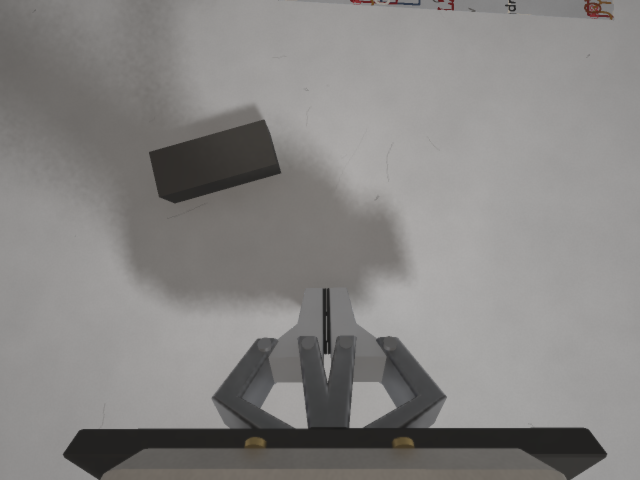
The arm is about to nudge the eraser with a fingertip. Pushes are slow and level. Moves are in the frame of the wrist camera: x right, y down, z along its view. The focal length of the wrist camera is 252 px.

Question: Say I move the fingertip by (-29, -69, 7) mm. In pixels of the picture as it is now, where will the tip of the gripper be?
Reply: (267, 156)

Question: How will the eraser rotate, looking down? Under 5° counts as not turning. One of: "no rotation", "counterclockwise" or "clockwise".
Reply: counterclockwise

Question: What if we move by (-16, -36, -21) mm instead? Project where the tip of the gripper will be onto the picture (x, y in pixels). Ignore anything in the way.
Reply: (286, 219)

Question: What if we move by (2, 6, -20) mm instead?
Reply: (333, 328)

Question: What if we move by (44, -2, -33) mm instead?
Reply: (459, 318)
